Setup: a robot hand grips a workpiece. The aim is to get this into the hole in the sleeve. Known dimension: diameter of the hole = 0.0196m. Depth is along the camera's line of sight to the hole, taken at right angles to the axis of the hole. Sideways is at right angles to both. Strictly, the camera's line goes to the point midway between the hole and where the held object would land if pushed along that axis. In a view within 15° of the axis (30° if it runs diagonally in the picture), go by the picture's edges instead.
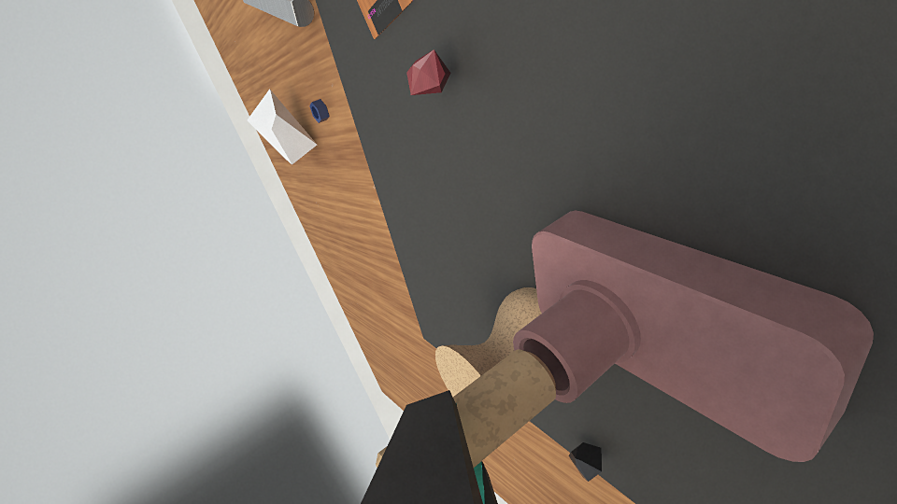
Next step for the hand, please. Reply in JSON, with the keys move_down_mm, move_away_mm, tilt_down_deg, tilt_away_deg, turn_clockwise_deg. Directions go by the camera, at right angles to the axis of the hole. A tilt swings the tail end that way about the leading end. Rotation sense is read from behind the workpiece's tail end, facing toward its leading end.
{"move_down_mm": -0.2, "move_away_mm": 0.2, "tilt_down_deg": 1, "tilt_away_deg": -2, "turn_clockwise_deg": 0}
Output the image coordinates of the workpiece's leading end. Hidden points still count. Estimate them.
(538, 371)
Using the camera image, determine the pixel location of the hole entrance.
(543, 366)
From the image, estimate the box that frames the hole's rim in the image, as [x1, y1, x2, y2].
[521, 340, 567, 392]
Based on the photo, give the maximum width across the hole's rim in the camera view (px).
63 px
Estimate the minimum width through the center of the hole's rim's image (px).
28 px
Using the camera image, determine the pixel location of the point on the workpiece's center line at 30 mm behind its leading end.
(465, 429)
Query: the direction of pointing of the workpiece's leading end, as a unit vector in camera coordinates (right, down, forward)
[0.79, -0.46, 0.40]
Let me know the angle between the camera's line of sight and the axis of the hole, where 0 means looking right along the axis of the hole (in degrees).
63°
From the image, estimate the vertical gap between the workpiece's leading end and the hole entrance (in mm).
2.7 mm
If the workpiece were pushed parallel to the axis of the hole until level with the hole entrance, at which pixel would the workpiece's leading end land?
(543, 366)
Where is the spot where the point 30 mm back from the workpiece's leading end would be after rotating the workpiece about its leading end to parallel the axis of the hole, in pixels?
(467, 430)
